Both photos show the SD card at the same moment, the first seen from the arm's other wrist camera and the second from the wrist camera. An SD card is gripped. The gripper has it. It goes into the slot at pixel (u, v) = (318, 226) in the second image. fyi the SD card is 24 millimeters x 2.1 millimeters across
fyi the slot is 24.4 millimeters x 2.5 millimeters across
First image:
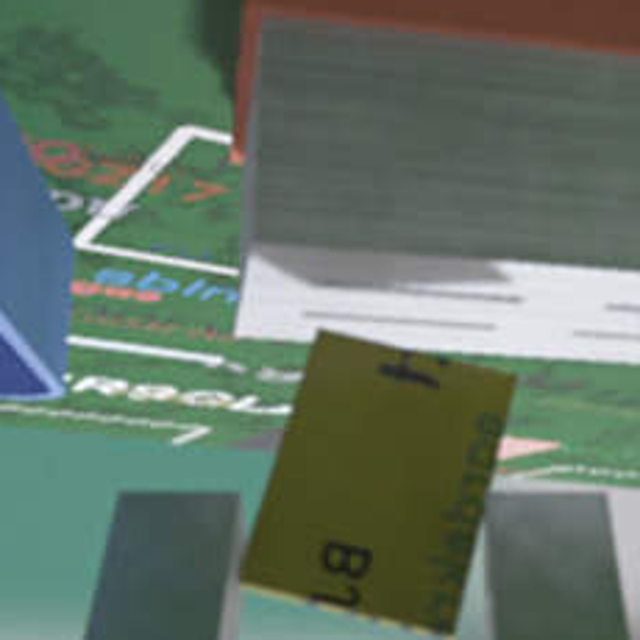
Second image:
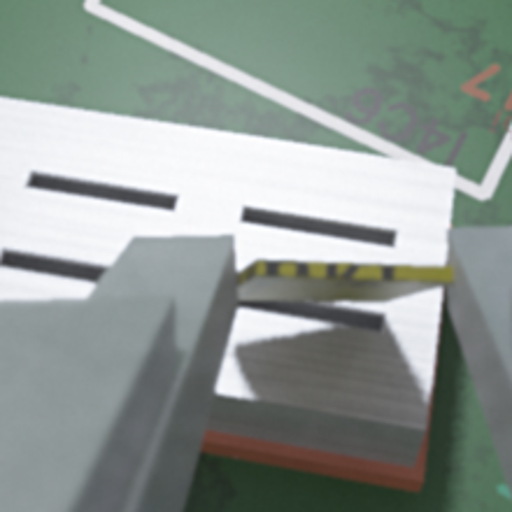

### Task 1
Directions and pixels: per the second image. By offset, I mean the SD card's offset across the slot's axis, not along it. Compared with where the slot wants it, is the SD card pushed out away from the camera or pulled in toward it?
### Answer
Pulled in
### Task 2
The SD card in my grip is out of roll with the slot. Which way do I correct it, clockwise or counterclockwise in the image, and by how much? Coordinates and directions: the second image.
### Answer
Clockwise, by 11°.
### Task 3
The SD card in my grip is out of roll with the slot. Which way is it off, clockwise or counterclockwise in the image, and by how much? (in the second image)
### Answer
Counterclockwise, by 11°.
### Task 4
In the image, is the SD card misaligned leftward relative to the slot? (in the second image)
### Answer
Yes
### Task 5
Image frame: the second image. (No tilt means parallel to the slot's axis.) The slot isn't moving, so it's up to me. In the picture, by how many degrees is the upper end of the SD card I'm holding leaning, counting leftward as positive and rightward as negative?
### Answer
-13°
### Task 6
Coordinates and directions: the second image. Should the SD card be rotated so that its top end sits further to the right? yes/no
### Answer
no
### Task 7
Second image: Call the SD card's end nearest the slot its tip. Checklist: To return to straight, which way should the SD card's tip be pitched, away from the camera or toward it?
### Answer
The tip should be pitched 15° toward the camera.
